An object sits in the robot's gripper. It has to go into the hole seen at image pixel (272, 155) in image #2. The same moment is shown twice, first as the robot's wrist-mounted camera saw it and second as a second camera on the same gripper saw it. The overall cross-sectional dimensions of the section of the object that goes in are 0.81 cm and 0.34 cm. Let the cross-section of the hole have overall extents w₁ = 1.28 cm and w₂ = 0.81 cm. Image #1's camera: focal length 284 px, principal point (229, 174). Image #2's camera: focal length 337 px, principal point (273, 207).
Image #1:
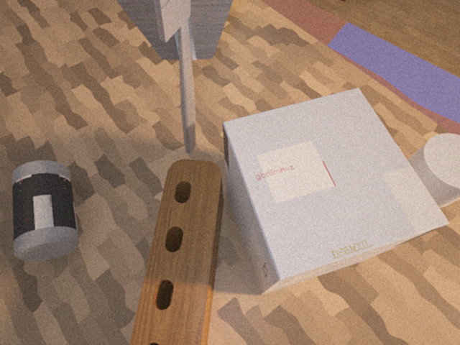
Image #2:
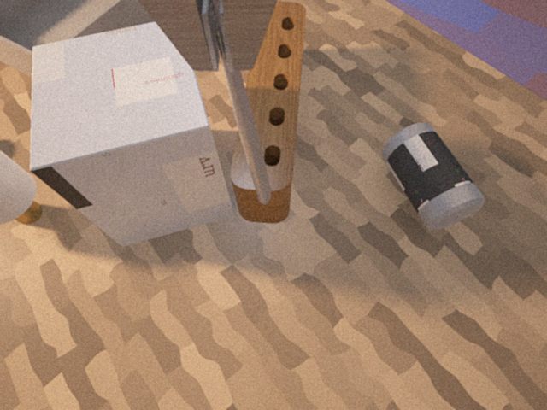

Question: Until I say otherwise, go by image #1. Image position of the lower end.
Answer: (190, 150)

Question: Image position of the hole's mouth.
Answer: (182, 192)

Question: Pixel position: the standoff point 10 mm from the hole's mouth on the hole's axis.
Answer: (179, 184)

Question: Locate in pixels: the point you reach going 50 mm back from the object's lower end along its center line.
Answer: (187, 101)

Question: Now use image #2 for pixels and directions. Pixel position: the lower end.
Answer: (266, 200)

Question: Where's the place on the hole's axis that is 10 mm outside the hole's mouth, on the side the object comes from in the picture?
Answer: (271, 143)

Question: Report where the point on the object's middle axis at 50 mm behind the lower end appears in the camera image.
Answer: (244, 116)

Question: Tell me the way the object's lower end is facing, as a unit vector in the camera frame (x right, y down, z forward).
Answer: [0.14, 0.56, 0.82]

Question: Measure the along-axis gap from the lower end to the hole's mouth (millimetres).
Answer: 0 mm

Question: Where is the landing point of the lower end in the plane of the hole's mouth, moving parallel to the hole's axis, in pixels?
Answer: (266, 201)

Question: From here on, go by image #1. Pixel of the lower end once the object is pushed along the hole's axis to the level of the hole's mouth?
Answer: (190, 150)

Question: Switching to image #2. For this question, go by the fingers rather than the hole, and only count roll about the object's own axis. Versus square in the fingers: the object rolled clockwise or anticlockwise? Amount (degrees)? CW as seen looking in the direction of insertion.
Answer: Clockwise, 32°

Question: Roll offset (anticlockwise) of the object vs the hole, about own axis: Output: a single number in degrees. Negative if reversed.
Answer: -25

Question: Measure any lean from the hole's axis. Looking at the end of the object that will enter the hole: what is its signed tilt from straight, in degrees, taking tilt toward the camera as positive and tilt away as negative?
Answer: 8°

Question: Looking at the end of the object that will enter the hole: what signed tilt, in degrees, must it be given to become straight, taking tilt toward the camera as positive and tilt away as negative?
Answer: -8°

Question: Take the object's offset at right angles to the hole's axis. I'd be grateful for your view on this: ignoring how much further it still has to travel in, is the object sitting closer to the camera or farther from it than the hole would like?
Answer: closer

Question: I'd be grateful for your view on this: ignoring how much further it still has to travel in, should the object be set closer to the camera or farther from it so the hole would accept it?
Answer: farther

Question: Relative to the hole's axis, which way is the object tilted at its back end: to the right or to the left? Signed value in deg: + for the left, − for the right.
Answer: 7
